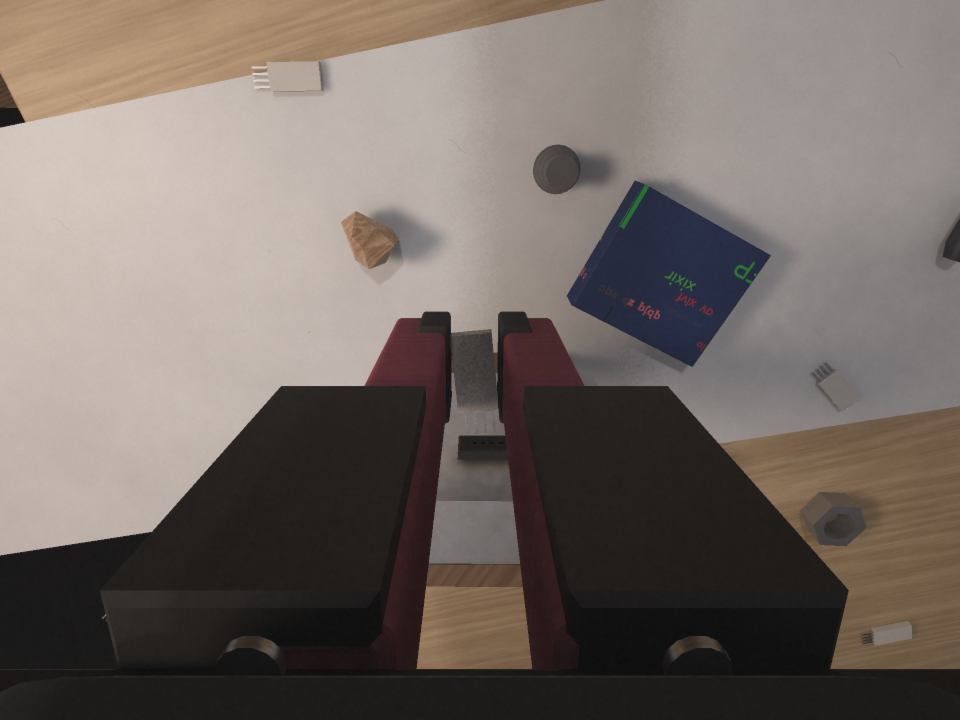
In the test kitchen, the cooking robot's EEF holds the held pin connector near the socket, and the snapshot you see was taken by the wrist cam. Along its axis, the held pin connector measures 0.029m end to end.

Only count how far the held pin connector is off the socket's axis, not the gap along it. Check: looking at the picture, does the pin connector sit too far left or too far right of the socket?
Too far left
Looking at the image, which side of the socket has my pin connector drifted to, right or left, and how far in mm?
Left, 1.9 mm
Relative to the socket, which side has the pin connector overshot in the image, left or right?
Left
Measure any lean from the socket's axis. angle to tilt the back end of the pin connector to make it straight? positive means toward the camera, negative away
+6°
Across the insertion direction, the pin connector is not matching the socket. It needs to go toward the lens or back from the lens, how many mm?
Back from the lens, 3.3 mm.
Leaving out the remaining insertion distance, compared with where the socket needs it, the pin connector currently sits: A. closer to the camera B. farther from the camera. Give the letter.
A
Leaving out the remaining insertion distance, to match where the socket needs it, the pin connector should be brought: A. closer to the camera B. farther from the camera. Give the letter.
B
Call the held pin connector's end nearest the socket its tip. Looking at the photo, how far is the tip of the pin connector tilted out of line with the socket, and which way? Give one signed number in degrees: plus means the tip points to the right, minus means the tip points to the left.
6°
